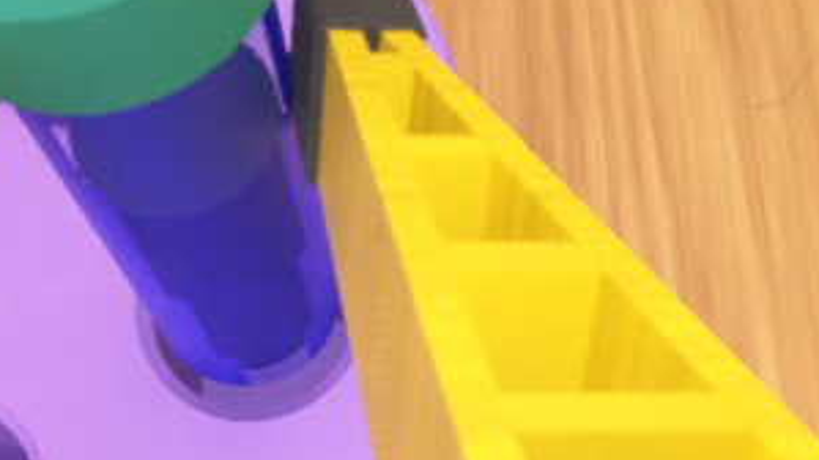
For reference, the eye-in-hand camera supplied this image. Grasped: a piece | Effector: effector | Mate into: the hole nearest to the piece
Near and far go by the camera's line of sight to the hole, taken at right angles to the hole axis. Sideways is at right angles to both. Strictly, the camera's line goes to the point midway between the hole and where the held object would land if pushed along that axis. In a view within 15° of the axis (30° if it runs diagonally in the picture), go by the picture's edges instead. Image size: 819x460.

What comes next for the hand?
It's lined up and straight, so push it straight in.
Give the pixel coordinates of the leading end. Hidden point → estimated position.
(248, 294)
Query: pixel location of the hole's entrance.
(250, 300)
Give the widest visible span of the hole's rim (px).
207 px
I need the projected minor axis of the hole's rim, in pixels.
200 px
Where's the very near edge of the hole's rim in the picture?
(291, 397)
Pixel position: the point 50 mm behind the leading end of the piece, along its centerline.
(188, 152)
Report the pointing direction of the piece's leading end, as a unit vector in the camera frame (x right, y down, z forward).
[0.17, 0.51, 0.84]
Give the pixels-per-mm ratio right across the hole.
7.1
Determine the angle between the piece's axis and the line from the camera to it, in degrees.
19 deg
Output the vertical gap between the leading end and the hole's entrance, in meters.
0.0015 m
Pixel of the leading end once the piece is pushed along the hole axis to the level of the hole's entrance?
(250, 297)
